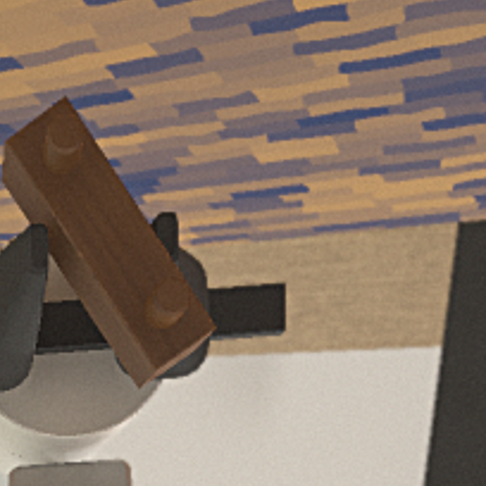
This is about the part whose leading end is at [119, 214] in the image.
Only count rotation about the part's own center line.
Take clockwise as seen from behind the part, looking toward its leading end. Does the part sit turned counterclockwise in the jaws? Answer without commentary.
No
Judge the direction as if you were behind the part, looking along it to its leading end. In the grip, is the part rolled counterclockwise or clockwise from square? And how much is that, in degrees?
31 deg clockwise
